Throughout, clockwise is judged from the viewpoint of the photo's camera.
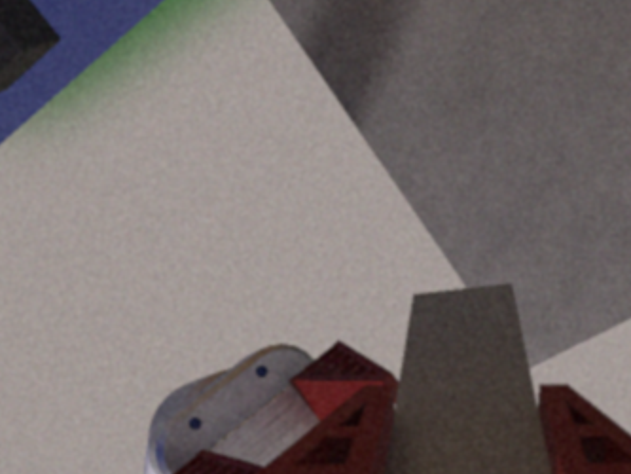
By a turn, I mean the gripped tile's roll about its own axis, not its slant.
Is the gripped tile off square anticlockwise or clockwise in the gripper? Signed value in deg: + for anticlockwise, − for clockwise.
6
